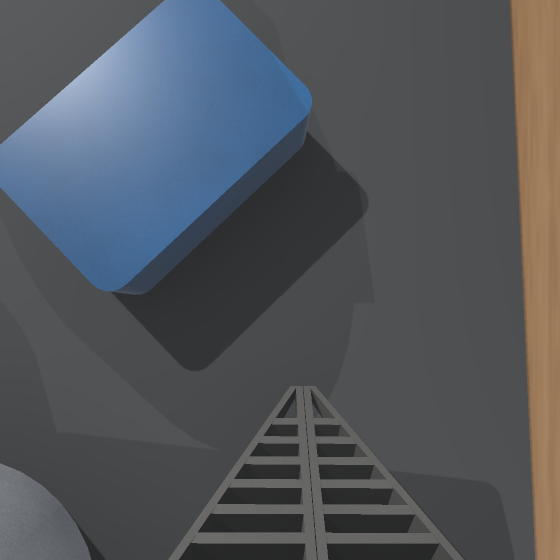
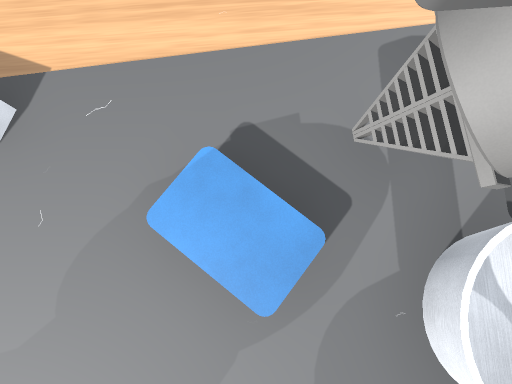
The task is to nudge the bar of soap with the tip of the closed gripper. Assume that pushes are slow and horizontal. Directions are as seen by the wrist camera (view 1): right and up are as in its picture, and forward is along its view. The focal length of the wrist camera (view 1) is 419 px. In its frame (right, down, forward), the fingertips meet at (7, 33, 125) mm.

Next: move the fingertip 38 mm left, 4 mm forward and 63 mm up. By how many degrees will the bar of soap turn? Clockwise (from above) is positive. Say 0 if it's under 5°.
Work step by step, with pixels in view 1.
The push goes from (302, 391) to (179, 184).
In view 1, it goes mostly up.
The center of mass is at (163, 149). Projected to the push's height, it's at (159, 142).
The push's line passes through the center of mass.
Pushing up, through the center of mass, slides it with almost no turn.
Answer: 0

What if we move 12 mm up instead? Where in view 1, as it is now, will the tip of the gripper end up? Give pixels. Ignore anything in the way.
(302, 351)
